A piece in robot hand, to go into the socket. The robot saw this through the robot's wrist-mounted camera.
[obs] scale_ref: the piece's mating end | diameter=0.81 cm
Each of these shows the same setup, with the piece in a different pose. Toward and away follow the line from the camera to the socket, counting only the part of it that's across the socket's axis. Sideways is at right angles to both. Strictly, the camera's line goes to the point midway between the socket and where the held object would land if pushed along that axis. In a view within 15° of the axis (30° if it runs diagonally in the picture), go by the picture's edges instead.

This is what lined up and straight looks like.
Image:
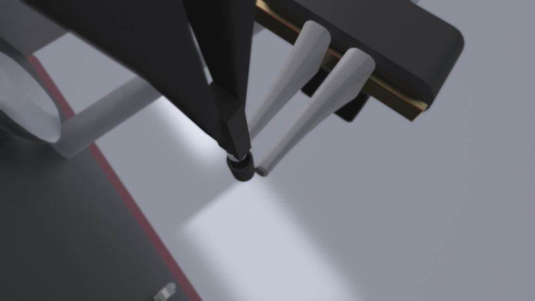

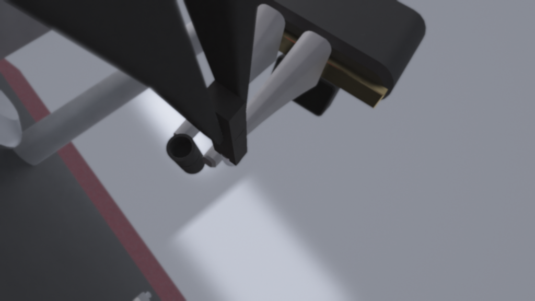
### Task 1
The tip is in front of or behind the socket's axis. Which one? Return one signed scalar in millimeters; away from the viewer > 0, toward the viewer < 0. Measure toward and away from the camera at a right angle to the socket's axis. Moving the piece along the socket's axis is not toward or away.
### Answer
-14.8
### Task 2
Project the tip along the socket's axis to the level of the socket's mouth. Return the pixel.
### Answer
(232, 157)
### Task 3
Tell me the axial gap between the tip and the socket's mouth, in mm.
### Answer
0.7 mm

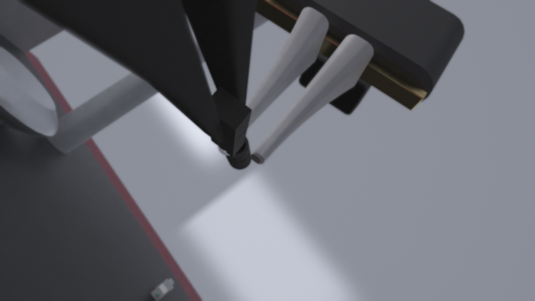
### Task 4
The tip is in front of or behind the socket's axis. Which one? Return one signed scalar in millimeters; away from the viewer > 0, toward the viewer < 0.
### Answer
-2.0
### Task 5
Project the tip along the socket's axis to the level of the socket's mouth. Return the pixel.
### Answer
(229, 151)
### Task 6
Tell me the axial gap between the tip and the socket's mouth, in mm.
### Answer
8.5 mm

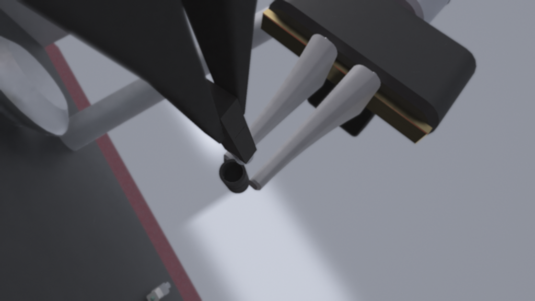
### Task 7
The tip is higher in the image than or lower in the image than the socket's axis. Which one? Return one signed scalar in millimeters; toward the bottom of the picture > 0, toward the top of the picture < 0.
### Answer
-4.3
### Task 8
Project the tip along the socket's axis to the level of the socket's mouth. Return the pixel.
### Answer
(246, 162)
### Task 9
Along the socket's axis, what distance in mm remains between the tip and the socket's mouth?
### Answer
Can't tell exactly when looking along the axis: probably 8 to 23 mm. A side view would help.

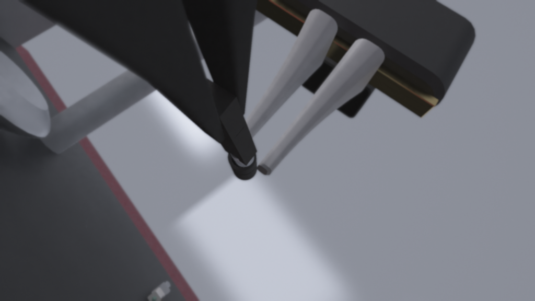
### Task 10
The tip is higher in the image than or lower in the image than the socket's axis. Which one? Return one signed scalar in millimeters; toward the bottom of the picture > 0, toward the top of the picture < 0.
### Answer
1.0
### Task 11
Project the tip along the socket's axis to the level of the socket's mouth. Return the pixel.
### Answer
(244, 158)
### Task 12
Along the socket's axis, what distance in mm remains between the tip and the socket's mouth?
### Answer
Can't tell exactly when looking along the axis: probably 0 to 13 mm. A side view would help.
